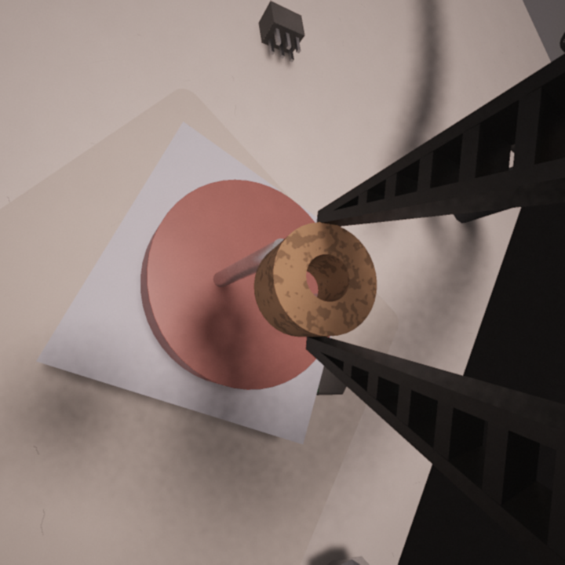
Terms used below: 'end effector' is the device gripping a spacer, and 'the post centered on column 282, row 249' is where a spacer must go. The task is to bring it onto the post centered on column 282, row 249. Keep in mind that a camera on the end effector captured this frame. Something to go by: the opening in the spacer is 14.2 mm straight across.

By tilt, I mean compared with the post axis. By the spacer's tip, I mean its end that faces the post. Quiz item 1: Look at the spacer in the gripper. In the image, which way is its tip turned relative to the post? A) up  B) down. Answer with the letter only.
B

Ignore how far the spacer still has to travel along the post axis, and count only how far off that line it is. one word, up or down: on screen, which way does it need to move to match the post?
up

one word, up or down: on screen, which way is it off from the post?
down

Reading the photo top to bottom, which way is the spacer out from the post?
Toward the bottom

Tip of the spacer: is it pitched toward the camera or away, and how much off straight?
Away, 11°

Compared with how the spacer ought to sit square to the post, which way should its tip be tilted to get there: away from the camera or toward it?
Toward it

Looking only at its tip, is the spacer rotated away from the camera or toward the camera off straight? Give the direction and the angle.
Away from the camera, 11°

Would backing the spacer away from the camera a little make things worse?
No
